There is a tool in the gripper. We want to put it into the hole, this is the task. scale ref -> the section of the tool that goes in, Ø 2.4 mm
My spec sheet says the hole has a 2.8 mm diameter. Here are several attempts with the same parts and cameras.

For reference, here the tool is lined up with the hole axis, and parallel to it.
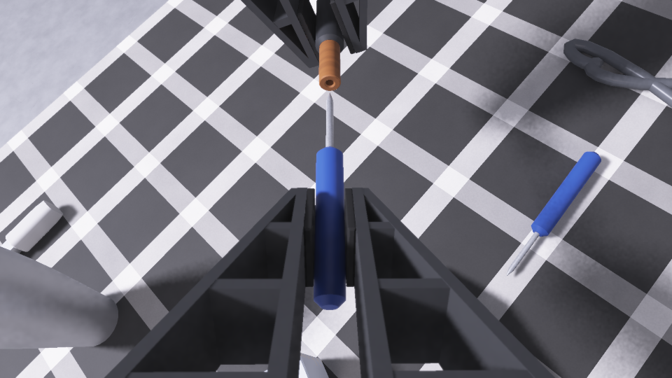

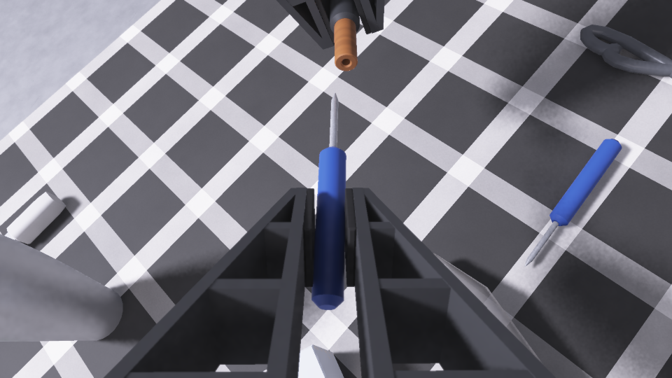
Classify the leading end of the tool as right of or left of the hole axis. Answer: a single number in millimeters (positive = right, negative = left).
-4
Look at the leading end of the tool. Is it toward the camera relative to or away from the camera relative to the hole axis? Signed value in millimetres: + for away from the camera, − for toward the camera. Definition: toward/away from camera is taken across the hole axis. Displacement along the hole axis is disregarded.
8
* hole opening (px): (346, 63)

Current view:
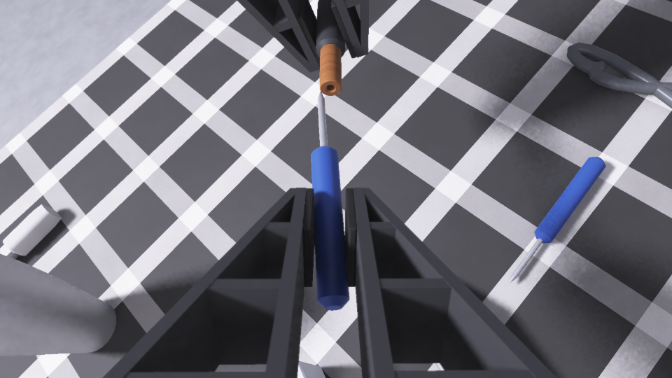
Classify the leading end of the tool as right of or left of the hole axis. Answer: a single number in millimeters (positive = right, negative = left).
-3
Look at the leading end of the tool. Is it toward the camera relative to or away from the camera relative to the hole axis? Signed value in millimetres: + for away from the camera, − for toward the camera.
0
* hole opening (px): (330, 88)
